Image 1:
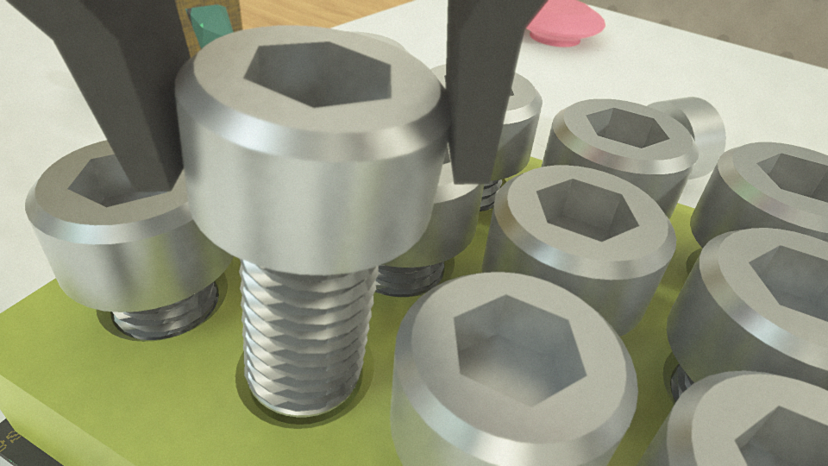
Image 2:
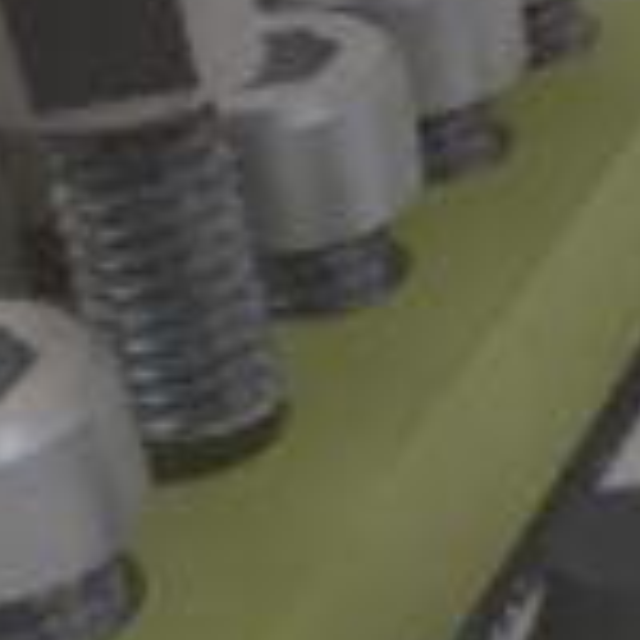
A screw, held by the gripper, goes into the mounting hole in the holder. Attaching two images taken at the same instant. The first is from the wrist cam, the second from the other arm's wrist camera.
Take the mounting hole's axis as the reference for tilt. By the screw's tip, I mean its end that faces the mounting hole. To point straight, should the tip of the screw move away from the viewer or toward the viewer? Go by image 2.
away
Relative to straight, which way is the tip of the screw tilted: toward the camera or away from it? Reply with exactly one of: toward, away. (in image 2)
toward
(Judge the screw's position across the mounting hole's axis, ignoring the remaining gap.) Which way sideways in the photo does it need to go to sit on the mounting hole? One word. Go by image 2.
left
